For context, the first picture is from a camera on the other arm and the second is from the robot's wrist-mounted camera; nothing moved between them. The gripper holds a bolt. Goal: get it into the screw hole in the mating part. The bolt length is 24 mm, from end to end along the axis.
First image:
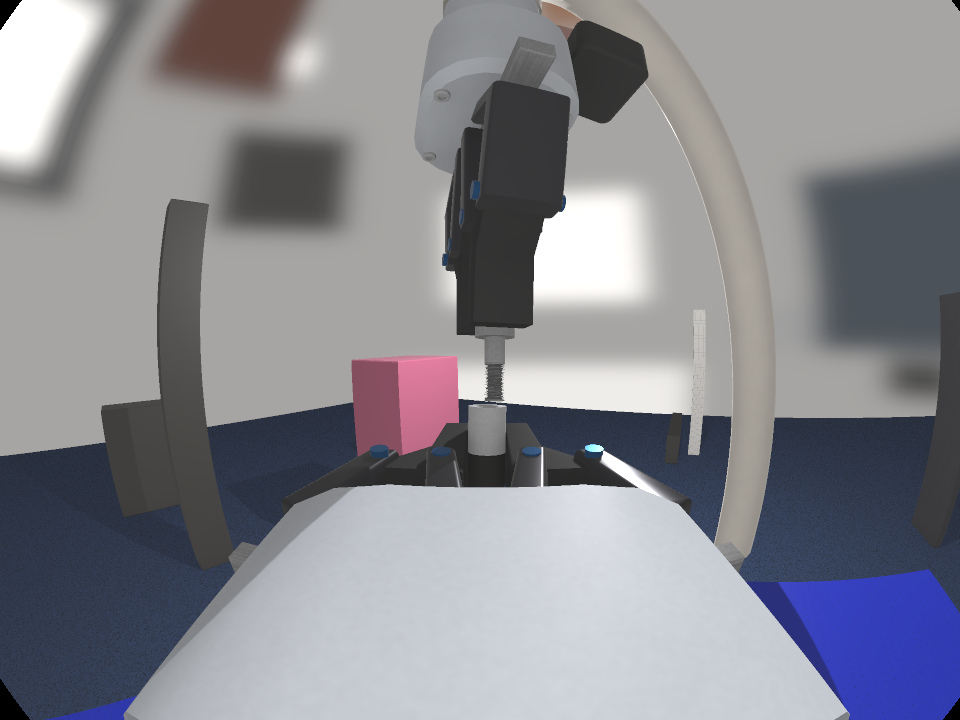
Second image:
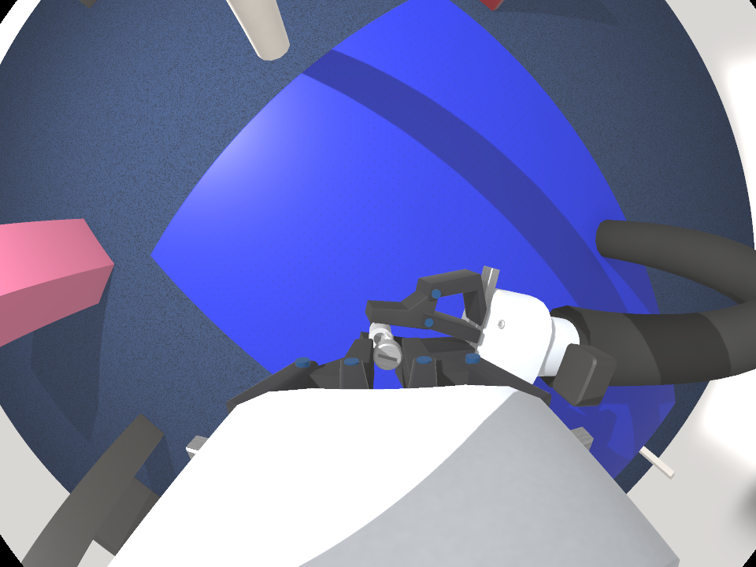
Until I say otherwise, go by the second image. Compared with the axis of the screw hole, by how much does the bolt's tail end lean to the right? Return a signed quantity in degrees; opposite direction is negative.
-1

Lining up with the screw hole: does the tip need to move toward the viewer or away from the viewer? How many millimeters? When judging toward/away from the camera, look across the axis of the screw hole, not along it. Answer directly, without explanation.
away, 1 mm
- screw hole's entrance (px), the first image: (487, 405)
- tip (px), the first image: (494, 400)
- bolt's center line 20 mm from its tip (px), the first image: (494, 330)
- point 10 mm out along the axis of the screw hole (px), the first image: (487, 371)
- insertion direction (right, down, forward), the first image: [-0.01, 1.00, -0.06]
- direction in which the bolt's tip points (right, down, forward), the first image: [-0.01, 1.00, -0.08]
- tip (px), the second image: (387, 337)
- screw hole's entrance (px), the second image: (380, 339)
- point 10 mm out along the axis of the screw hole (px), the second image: (380, 346)
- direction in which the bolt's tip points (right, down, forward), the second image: [0.01, -0.14, 0.99]
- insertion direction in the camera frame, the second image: [-0.02, -0.14, 0.99]
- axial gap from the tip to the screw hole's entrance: 2 mm
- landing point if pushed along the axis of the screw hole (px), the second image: (387, 336)
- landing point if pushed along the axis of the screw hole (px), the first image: (494, 406)
